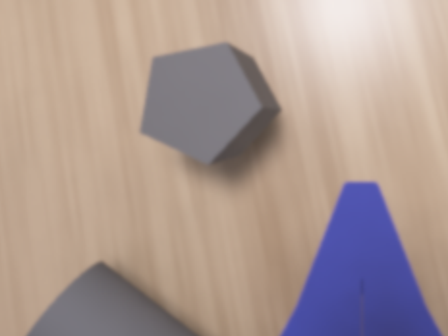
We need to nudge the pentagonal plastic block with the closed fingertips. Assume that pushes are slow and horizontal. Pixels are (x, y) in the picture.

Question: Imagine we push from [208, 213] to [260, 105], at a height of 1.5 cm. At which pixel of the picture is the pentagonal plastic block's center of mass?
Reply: [216, 102]

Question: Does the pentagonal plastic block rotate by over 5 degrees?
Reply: Yes.
